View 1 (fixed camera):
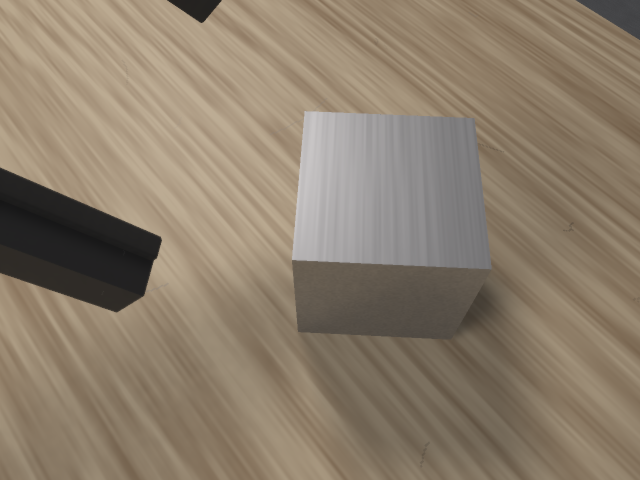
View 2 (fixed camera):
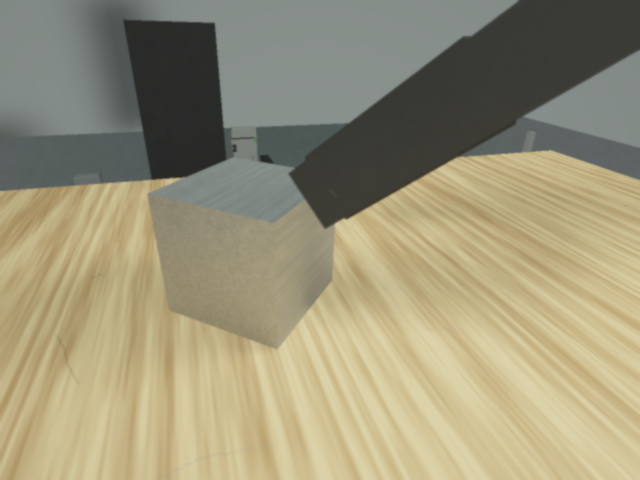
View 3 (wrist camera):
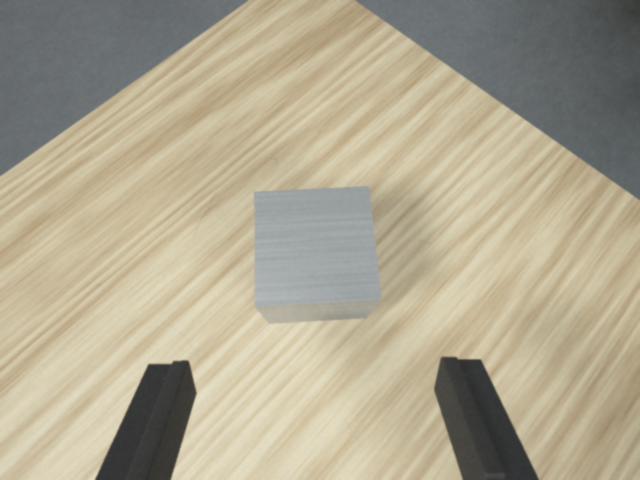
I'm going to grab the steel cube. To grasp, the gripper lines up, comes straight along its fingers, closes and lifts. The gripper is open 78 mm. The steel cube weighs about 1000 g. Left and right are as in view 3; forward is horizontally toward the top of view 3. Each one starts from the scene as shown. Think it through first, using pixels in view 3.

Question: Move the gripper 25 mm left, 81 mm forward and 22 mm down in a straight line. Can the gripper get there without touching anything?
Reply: Path of the gripper's tip: [315, 375] to [259, 182]
Height above the table: 73 mm to 51 mm
After 66 mm, a finger hits the steel cube at [366, 236].
Answer: No

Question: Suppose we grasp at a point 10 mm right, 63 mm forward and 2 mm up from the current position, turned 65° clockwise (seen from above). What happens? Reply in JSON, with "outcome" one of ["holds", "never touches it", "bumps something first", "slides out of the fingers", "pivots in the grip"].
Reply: Open fingertips: [299, 115] and [393, 289]
Their height above the table: 75 mm
Way in: clear.
Between the pads: nothing. They close 26 mm to the side of it.
Answer: {"outcome": "never touches it"}

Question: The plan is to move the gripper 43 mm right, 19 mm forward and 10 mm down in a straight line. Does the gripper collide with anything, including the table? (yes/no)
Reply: Path of the gripper's tip: [315, 375] to [434, 318]
Height above the table: 73 mm to 63 mm
Nothing is in the way.
Answer: no

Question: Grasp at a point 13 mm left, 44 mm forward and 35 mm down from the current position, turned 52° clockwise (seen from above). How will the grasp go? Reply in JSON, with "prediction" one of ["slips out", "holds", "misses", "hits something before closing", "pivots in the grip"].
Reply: Open fingertips: [236, 207] and [343, 341]
Their height above the table: 38 mm
Way in: clear.
The fingers overlap it by 23 mm from their tips.
They meet a corner or a slope.
That's too steep for friction to hold.
Answer: {"prediction": "slips out"}

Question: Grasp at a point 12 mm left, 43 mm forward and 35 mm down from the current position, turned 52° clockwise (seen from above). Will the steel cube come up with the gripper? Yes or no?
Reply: Open fingertips: [237, 210] and [345, 345]
Their height above the table: 38 mm
Way in: clear.
The fingers overlap it by 23 mm from their tips.
They meet a corner or a slope.
That's too steep for friction to hold.
Answer: No
